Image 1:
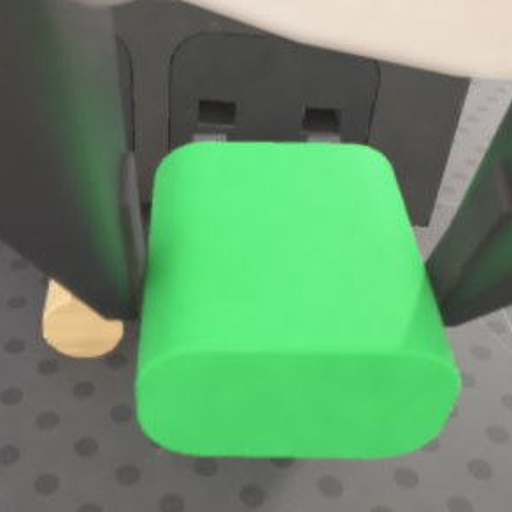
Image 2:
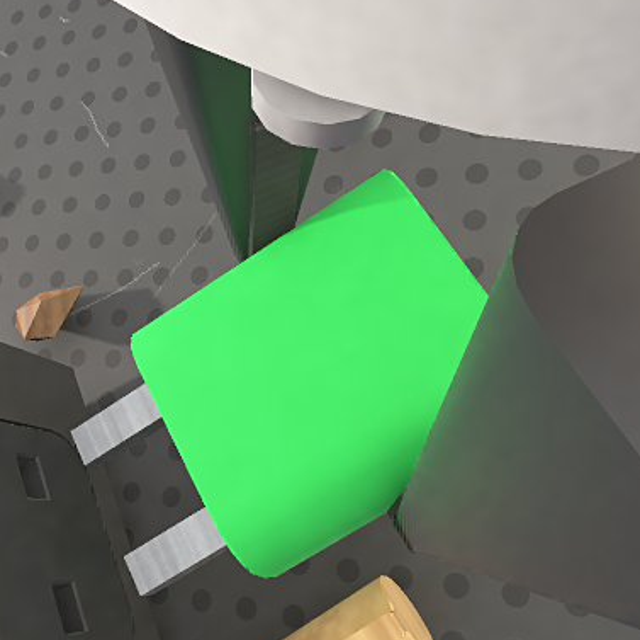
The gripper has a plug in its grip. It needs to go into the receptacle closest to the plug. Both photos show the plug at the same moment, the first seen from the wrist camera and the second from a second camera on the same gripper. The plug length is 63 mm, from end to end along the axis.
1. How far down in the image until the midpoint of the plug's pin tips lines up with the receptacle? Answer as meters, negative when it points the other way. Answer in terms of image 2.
0.000
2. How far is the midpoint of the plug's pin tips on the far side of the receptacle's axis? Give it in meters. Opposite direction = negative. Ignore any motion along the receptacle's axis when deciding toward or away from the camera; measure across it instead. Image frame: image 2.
0.000
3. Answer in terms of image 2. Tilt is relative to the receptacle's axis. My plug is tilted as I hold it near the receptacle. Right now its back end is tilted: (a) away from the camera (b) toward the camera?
a
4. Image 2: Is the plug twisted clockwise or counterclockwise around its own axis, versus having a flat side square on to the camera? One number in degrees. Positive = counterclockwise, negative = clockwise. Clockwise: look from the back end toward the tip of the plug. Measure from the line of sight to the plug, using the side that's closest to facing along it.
-18
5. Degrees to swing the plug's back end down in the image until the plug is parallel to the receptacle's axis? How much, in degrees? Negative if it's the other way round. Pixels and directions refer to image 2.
4
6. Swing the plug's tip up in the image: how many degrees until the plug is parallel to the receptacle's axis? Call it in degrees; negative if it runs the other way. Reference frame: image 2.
4
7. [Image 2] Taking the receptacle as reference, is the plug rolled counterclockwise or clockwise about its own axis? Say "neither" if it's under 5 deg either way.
neither
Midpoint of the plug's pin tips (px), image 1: (265, 142)
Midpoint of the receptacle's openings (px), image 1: (269, 117)
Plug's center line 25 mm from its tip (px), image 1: (274, 223)
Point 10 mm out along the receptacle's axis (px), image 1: (267, 140)
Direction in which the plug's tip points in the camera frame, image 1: [0.01, -0.70, 0.72]
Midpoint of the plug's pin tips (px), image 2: (107, 512)
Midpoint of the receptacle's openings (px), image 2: (50, 539)
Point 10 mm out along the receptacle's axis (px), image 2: (100, 513)
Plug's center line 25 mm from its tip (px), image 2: (241, 428)
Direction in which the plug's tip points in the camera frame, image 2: [-0.84, 0.53, 0.14]
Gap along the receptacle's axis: 0.011 m
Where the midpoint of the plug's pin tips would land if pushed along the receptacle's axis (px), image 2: (51, 541)
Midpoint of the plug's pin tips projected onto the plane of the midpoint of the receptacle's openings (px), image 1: (267, 117)
